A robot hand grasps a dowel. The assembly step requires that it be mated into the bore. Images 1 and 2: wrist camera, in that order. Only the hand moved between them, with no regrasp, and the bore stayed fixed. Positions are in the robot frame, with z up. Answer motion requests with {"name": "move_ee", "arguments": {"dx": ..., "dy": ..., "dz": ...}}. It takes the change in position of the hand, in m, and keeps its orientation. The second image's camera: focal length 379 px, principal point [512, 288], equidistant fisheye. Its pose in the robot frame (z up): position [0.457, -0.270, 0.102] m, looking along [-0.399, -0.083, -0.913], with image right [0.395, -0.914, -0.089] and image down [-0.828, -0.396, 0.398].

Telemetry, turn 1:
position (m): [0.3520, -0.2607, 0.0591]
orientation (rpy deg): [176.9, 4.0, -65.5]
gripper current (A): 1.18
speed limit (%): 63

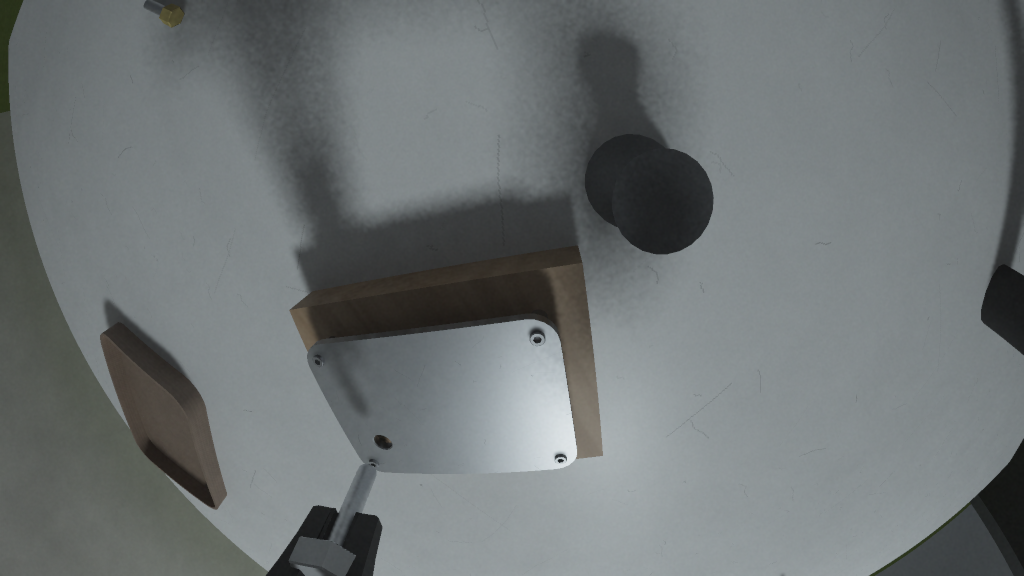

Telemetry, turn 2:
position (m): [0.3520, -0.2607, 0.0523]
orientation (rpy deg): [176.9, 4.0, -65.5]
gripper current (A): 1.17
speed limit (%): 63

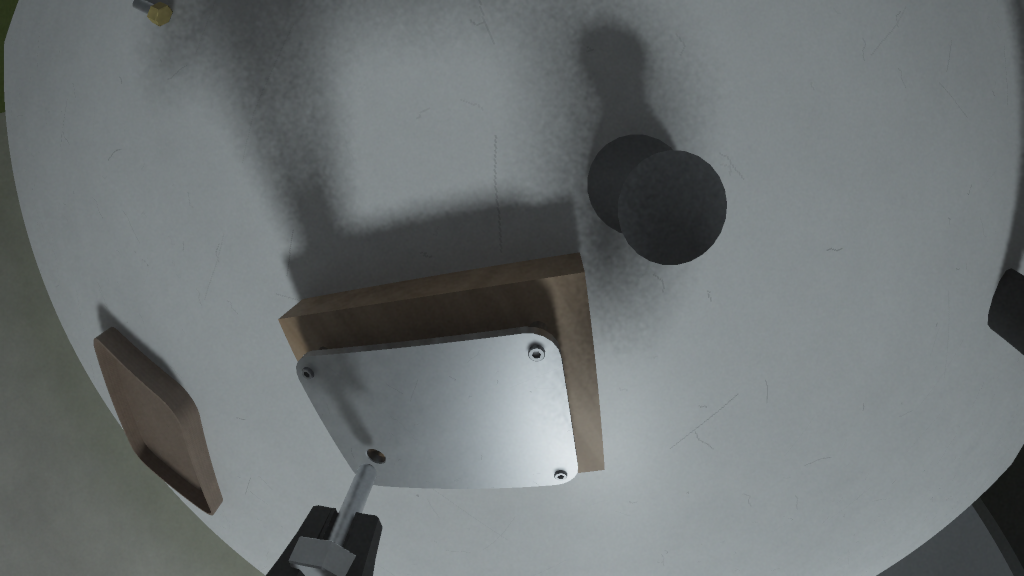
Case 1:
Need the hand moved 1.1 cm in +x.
{"name": "move_ee", "arguments": {"dx": 0.0110, "dy": 0.0000, "dz": 0.0000}}
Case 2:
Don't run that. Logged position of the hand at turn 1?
[0.3520, -0.2607, 0.0591]
